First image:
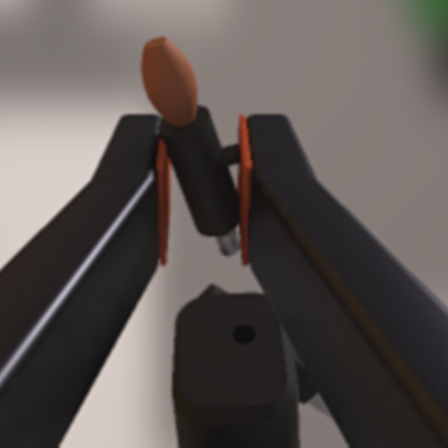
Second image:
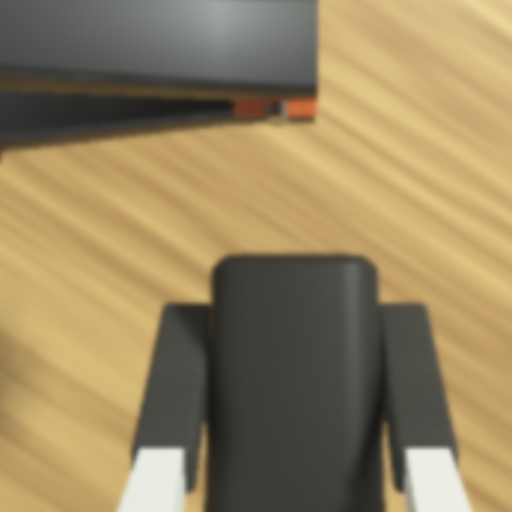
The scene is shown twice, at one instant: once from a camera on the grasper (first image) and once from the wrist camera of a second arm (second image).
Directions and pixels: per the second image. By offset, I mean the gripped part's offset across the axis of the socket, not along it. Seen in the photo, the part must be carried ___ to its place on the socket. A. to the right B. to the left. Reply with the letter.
A

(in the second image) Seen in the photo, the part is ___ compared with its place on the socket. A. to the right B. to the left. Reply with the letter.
B

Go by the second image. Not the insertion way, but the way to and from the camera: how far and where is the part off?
1.2 mm too far from the camera

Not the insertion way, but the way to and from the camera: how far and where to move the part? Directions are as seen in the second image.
1.2 mm closer to the camera

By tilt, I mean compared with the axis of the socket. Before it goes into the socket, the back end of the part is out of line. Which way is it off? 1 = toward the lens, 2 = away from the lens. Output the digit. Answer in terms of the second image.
2

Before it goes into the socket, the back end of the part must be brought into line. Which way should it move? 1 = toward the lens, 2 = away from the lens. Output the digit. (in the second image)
1
